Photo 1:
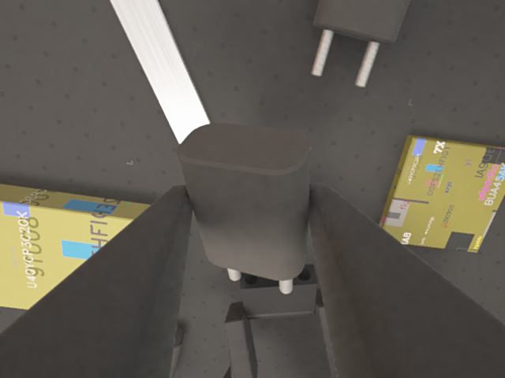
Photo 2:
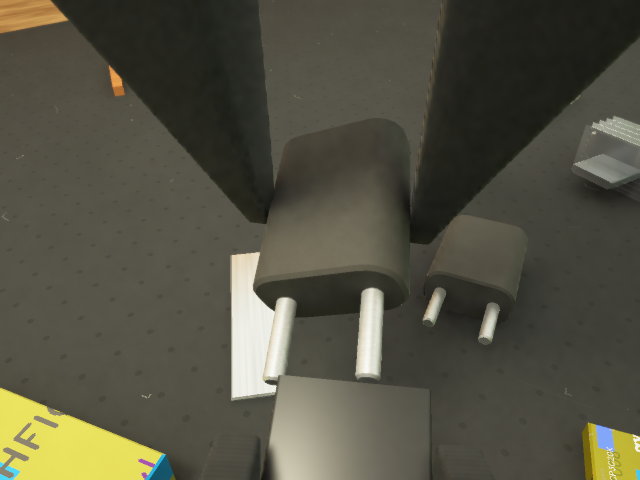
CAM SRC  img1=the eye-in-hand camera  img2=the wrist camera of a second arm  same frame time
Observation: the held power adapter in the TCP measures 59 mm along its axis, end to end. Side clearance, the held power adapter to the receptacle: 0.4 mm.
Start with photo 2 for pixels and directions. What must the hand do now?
Twist the held power adapter 20° anticlockwise, as seen from its tail end. Shift the held power adapter 6.5 mm to the right and 1.7 mm further from the camera. Then guide it straight in.
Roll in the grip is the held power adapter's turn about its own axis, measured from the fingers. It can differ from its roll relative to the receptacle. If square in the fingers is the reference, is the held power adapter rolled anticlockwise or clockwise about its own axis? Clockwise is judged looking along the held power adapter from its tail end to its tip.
Clockwise
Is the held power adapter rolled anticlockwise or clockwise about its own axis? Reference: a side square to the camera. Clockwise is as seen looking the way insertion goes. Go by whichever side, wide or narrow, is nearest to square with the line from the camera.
Clockwise
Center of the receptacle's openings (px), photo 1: (277, 276)
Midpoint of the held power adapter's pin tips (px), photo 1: (260, 282)
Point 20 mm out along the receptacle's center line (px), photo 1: (275, 240)
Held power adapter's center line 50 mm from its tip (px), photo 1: (245, 173)
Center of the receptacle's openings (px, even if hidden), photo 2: (353, 389)
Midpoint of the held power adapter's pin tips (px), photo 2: (318, 381)
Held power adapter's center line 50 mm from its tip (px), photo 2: (342, 178)
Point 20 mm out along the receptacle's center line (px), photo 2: (360, 294)
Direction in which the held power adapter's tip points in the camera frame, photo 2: [-0.11, 0.82, -0.57]
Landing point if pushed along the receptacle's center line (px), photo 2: (318, 382)
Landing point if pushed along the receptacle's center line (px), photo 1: (260, 282)
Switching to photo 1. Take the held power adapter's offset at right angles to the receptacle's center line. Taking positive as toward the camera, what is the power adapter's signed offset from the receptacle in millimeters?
+1.9 mm
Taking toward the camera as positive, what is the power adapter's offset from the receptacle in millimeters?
1.9 mm
